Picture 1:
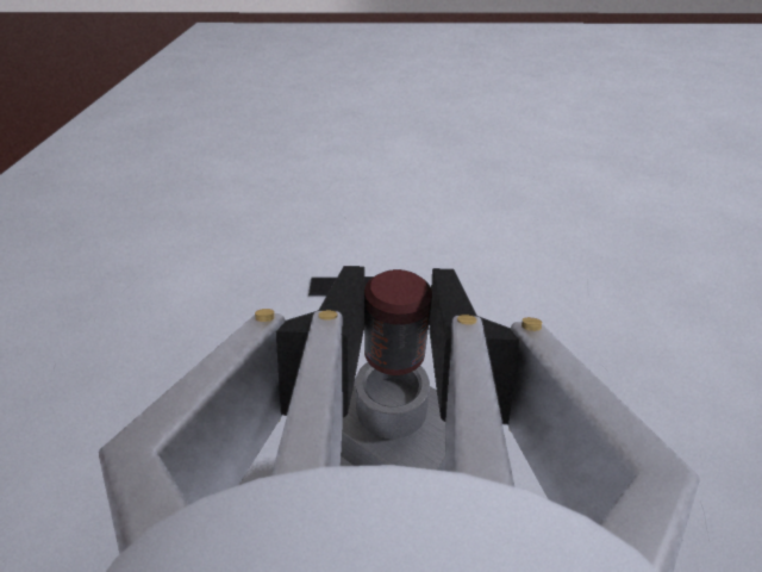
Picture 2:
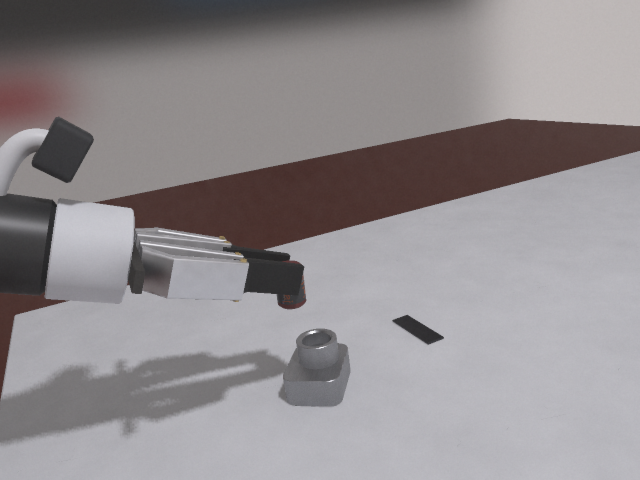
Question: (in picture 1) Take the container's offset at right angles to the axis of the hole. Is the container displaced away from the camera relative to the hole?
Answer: No
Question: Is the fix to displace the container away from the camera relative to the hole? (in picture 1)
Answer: Yes
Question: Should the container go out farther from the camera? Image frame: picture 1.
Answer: Yes
